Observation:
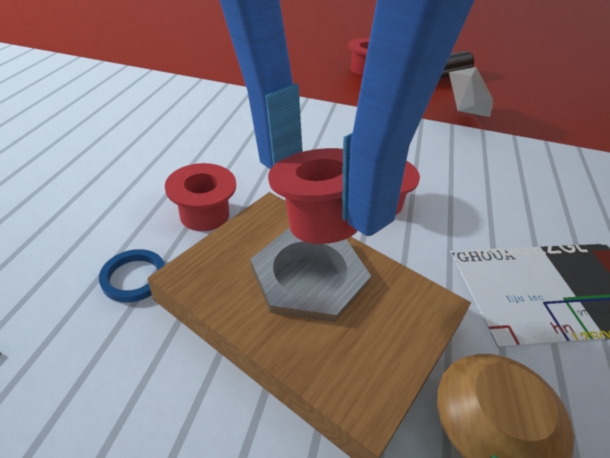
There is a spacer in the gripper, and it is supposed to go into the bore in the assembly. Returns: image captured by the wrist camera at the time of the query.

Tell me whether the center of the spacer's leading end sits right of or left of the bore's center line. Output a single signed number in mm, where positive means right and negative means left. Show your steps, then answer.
Lower end at [325, 222], bore at [310, 267]
Gap along the axis ≈ 31.1 mm
Pushed straight in, it lands at [318, 280]
Its miss has a component of 9.3 px right
Scale that way ≈ 2.49 px/mm
Offset = 9.3 / 2.49 = 3.7 mm
Final answer: +3.7
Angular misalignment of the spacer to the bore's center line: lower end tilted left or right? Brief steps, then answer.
Lower end at [325, 222]
20 mm back along its center line: [320, 170]
If it were straight, that would be at [331, 175]
The difference has a component of 11.9 px left
At about 3.15 px/mm, that's 11.9 / 3.15 = 3.8 mm
Its top leans asin(3.8 / 20) = 11° that way, so its lower end points right
Final answer: right
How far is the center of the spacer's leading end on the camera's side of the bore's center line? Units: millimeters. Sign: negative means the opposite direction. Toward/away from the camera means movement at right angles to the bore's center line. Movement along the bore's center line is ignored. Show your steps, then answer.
Lower end at [325, 222], bore at [310, 267]
Gap along the axis ≈ 31.1 mm
Pushed straight in, it lands at [318, 280]
Its miss has a component of 12.4 px towards the camera
Scale that way ≈ 1.88 px/mm
Offset = 12.4 / 1.88 = 6.6 mm
Final answer: +6.6
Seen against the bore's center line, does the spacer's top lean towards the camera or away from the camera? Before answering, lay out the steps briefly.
If it were straight, the spacer would be seen about 48° from end-on
It's seen about 57° from end-on
Its top leans 57 - 48 = 9° away from the camera, so its lower end points towards the camera
Final answer: away
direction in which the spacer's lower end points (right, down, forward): [0.11, 0.83, 0.54]
